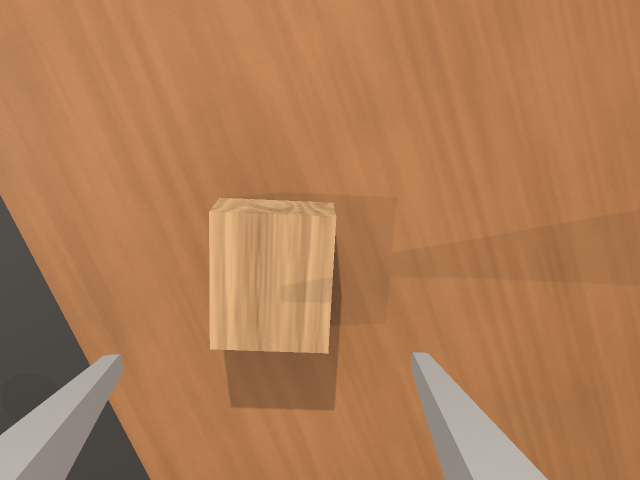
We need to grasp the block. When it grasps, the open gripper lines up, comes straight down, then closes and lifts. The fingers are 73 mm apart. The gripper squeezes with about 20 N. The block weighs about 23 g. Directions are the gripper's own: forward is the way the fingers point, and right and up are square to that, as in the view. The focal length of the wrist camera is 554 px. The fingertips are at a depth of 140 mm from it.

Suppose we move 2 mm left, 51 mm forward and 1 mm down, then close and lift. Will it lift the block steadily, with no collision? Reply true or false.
true
